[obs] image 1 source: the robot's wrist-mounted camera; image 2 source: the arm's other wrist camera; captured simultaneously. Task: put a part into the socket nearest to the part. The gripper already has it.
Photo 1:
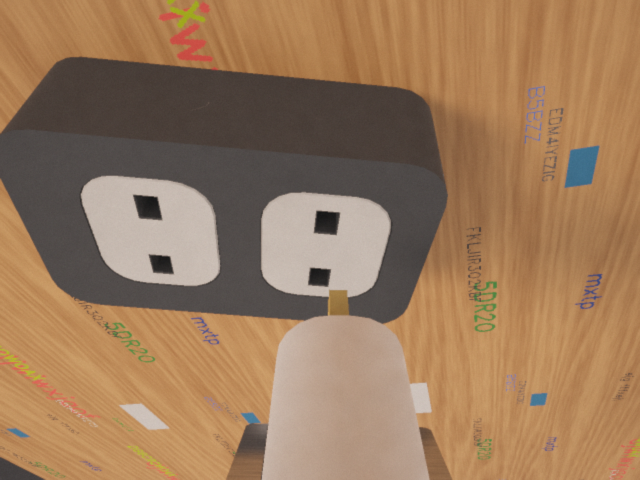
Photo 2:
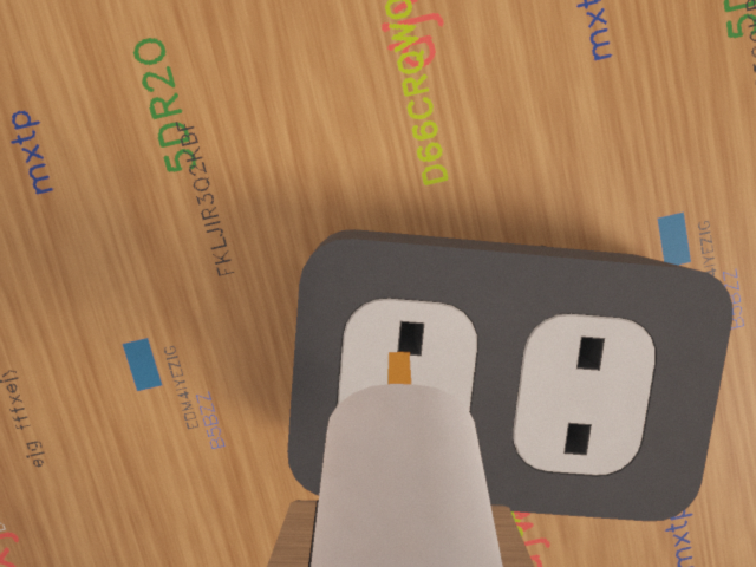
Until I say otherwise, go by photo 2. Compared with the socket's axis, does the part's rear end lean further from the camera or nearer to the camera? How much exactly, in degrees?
Further, 18.8°
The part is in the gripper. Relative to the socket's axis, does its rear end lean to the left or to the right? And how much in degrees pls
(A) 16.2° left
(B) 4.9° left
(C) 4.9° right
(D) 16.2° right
B
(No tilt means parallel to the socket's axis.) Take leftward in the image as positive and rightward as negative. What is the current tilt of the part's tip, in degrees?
-4.9°
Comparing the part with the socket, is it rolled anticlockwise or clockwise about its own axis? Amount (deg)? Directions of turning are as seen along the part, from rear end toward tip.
Anticlockwise, 3.9°
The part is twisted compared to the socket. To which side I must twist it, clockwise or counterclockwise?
Clockwise
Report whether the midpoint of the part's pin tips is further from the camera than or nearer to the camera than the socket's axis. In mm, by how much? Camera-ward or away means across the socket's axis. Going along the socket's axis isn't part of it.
Nearer, 3.4 mm
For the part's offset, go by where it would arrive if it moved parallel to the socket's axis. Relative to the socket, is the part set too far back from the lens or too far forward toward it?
Too far forward toward the lens, 3.4 mm.
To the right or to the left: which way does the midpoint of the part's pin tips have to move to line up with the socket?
Right
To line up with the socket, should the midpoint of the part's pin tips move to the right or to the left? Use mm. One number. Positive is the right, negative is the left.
3.2
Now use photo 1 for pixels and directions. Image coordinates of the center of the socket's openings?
(322, 251)
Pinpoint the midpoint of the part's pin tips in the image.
(335, 338)
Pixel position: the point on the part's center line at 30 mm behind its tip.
(338, 445)
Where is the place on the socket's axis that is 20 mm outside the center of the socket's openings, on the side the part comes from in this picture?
(320, 315)
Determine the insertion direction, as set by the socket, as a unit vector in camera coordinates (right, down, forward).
[0.04, -0.74, 0.67]
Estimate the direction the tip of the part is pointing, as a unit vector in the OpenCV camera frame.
[0.01, -0.48, 0.88]
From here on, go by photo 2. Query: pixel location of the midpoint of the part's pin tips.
(395, 408)
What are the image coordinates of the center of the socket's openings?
(406, 382)
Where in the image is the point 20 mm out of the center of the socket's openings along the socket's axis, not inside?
(412, 413)
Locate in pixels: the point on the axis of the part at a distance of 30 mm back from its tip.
(399, 536)
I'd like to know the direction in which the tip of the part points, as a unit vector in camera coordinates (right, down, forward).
[0.01, -0.48, 0.88]
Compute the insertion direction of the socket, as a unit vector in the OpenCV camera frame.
[-0.02, -0.16, 0.99]
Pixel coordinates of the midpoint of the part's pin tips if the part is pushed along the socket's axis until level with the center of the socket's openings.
(390, 371)
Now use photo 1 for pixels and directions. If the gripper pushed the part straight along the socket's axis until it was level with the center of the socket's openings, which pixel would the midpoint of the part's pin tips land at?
(336, 259)
